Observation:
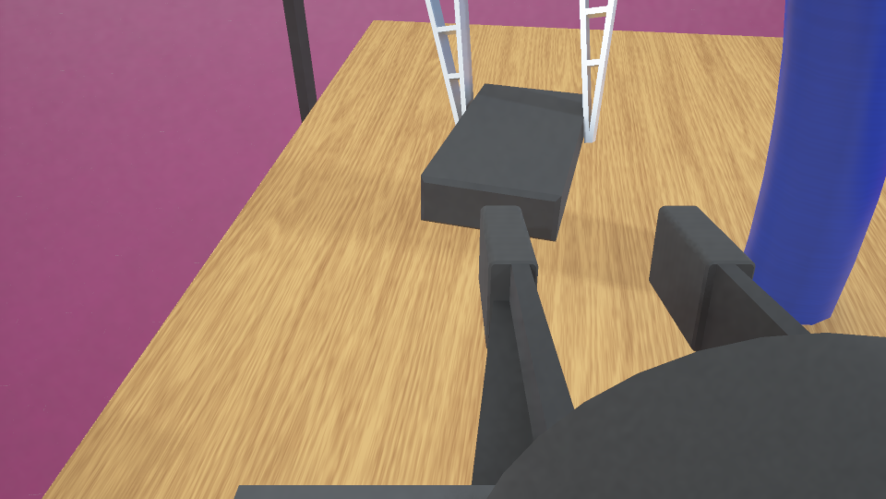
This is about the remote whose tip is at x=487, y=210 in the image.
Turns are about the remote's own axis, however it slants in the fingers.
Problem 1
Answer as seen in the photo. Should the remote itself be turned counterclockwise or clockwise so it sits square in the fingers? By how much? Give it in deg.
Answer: counterclockwise, 11 degrees
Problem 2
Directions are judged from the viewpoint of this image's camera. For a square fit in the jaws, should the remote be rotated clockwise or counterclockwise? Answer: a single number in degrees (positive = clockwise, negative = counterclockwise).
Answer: -11
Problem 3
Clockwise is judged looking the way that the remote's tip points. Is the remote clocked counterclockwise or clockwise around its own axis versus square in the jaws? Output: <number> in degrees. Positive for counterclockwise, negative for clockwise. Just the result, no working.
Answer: +11
